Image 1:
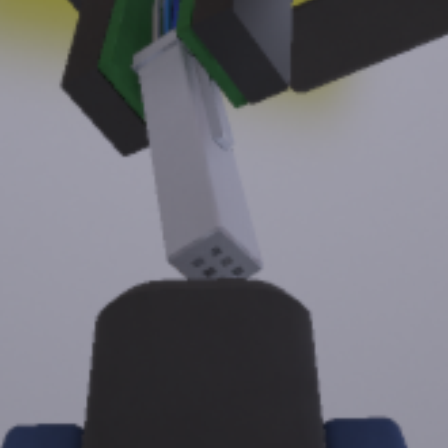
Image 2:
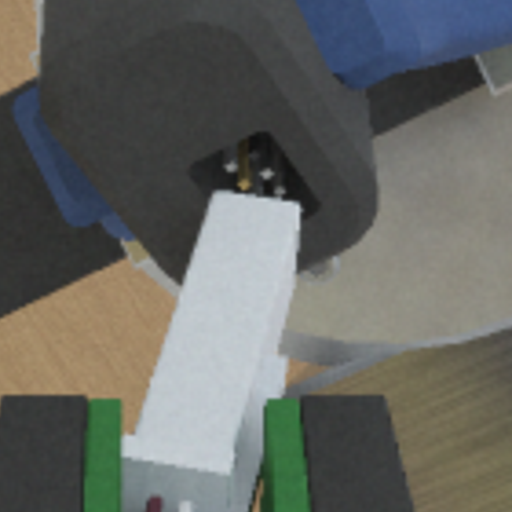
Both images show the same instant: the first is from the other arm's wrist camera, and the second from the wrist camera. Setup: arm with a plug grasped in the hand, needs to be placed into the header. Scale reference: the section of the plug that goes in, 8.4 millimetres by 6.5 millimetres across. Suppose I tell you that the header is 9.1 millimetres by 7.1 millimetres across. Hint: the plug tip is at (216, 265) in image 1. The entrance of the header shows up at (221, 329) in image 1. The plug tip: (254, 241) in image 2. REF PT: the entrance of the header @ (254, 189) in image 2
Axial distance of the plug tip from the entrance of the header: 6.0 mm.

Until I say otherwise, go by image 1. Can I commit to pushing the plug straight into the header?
No. Tilt the plug's tail end 9.6° right and 8.4° towards the camera, pivoting on its tip. Roll it 33.1° counterclockwise, as seen from its tail end. Then slide it straight in.
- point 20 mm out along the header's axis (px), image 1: (217, 143)
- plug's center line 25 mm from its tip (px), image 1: (180, 92)
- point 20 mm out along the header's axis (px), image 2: (267, 369)
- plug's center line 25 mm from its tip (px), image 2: (186, 469)
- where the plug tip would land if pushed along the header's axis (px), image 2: (250, 190)
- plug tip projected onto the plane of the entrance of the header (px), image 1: (217, 329)
